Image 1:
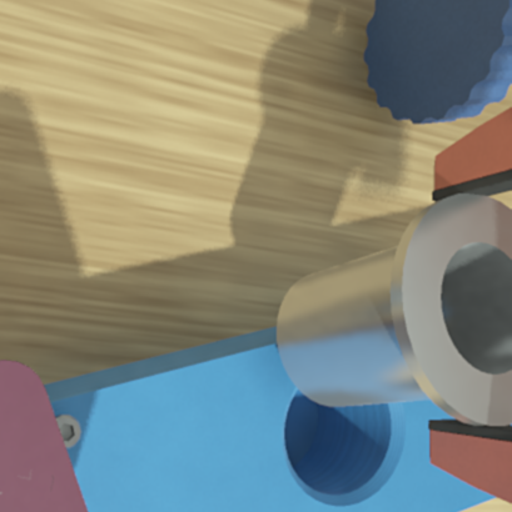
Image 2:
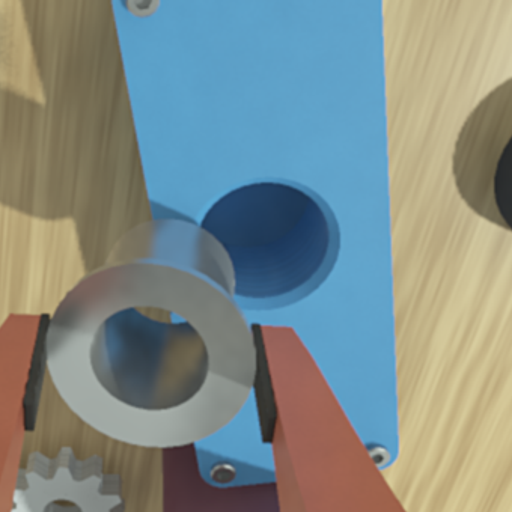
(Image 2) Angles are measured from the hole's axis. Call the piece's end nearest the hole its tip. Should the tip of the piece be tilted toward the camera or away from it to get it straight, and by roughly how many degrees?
Toward the camera, 6°

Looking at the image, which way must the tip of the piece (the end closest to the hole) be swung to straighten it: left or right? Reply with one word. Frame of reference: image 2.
left

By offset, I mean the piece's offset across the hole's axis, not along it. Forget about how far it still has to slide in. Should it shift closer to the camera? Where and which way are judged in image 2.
Yes

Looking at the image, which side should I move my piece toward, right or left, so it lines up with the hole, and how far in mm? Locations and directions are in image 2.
Right, 19.8 mm

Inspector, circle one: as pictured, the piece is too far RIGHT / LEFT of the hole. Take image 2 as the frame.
Left
